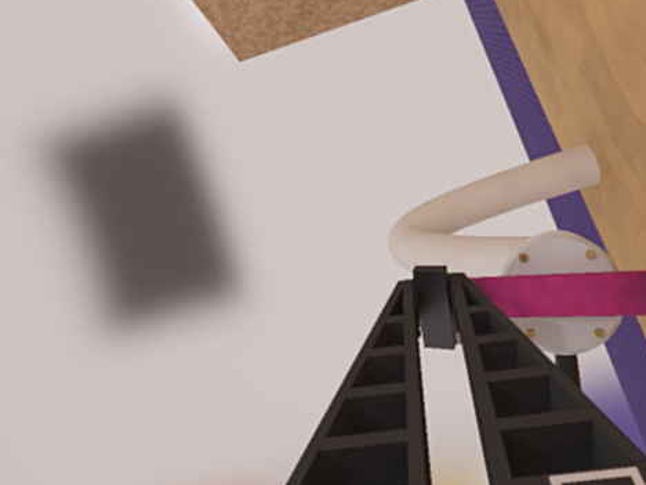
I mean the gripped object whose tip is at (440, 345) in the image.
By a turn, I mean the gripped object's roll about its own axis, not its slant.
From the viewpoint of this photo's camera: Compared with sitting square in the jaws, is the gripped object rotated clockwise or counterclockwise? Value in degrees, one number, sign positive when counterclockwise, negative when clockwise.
-18
